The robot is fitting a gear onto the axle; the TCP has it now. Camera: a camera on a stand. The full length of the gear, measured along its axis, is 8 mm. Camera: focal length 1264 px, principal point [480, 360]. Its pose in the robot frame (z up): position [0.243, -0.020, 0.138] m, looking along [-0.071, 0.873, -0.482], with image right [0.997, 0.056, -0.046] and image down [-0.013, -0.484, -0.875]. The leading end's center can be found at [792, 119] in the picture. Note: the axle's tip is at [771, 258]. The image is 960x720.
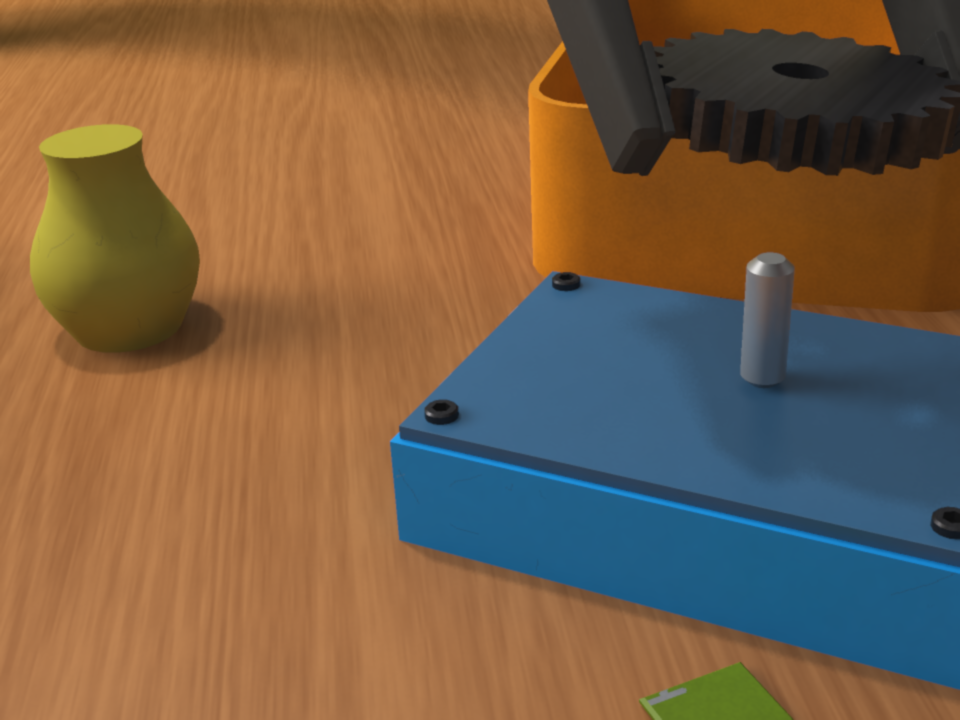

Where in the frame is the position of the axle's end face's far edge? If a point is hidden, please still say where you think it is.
[771, 252]
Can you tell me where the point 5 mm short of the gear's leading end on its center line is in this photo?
[797, 88]
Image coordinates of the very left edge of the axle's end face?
[757, 257]
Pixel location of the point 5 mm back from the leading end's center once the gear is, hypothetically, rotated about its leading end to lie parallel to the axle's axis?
[794, 88]
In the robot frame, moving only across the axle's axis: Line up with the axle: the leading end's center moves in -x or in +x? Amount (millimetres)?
2.2 mm -x
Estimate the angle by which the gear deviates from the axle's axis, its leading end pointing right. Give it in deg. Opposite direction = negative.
-4.9
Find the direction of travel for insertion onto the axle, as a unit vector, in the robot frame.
[0.00, 0.00, -1.00]
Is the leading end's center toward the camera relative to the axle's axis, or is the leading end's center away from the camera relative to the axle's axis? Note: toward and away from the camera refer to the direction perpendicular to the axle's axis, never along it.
away
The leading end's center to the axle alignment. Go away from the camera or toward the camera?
toward
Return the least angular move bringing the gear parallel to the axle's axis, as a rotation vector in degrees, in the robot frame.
[-1, -5, 0]
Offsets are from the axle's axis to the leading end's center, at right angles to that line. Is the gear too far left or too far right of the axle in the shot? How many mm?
Right, 1.8 mm
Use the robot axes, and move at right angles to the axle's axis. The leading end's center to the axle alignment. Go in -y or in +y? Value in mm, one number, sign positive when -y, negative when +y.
2.4
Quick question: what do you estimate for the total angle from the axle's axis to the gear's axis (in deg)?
4.9
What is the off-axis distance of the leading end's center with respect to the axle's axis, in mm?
3.3
